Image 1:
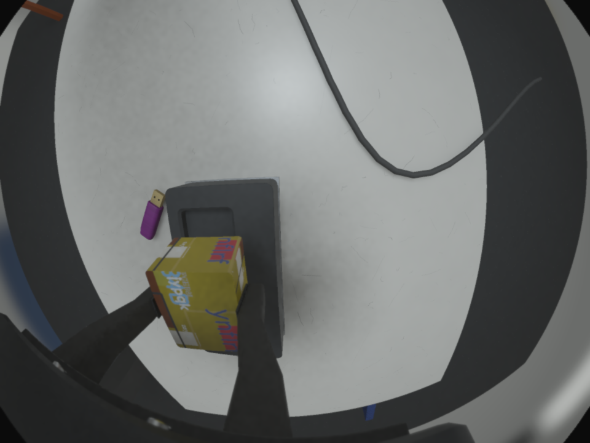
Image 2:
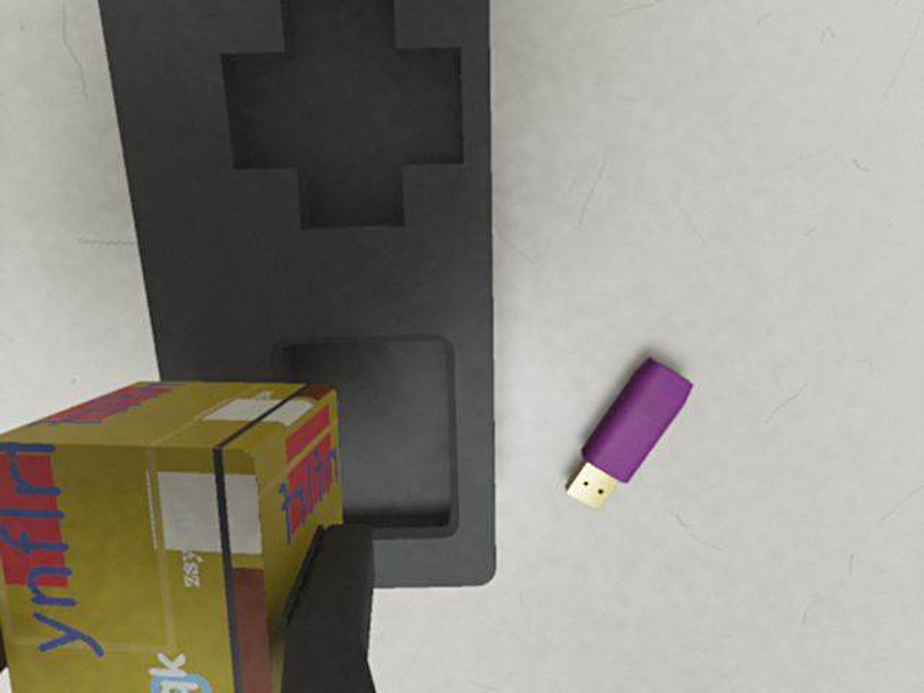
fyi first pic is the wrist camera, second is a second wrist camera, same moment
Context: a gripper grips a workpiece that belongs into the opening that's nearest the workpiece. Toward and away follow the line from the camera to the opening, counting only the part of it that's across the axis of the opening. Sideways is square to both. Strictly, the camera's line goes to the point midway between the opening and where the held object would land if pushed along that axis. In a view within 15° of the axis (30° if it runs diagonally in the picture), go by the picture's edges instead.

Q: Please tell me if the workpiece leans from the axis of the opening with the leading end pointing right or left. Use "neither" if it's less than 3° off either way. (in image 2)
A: right

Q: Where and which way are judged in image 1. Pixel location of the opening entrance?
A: [208, 244]

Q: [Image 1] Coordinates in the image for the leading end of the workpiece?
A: [213, 277]

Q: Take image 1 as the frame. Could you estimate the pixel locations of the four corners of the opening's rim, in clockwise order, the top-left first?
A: [179, 211], [230, 209], [237, 276], [190, 273]

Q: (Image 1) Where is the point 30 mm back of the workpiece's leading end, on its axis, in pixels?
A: [199, 316]

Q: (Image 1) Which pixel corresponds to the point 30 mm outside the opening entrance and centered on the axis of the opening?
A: [189, 263]

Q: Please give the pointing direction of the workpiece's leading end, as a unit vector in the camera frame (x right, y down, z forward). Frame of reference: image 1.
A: [-0.11, -0.35, 0.93]

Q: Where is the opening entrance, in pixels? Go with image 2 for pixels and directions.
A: [368, 442]

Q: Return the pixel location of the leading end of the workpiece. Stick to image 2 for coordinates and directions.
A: [241, 510]

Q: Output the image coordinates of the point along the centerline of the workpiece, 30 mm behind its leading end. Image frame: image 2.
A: [134, 615]

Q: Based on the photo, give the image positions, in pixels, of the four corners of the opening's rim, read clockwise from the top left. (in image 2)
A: [277, 346], [445, 342], [451, 531], [297, 534]

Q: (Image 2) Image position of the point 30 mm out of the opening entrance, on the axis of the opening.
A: [344, 508]

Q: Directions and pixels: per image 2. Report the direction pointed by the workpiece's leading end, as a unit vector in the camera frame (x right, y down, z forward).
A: [0.11, -0.18, 0.98]

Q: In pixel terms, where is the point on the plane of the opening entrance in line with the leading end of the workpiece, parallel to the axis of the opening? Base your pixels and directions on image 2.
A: [296, 429]

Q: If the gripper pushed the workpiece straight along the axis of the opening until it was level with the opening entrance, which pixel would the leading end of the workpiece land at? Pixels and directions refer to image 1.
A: [231, 250]

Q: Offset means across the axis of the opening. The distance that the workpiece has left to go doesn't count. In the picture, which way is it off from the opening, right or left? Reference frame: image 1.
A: right

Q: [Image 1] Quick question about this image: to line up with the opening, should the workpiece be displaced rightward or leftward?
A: It should be displaced leftward.
